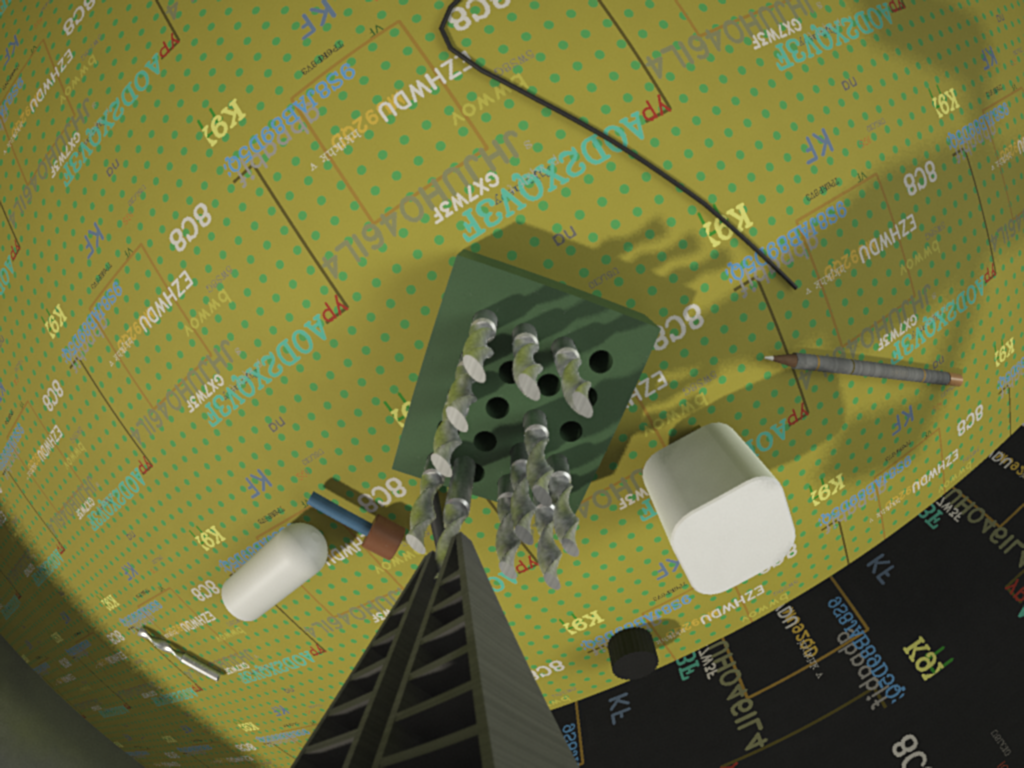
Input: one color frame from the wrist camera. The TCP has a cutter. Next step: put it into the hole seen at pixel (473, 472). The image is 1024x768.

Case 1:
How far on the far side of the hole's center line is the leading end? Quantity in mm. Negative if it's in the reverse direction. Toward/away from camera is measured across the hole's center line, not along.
-4

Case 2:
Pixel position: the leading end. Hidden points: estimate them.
(464, 464)

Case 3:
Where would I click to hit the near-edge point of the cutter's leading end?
(465, 456)

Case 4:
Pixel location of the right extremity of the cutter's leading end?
(473, 465)

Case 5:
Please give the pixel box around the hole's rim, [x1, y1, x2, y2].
[462, 462, 484, 482]

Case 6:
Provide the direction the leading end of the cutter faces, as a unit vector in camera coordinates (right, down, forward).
[0.00, -0.34, 0.94]

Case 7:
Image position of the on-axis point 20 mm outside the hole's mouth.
(469, 500)

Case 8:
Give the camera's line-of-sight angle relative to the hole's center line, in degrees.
30

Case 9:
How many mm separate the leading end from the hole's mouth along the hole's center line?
1 mm

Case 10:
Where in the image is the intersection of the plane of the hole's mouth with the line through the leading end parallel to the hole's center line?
(465, 462)
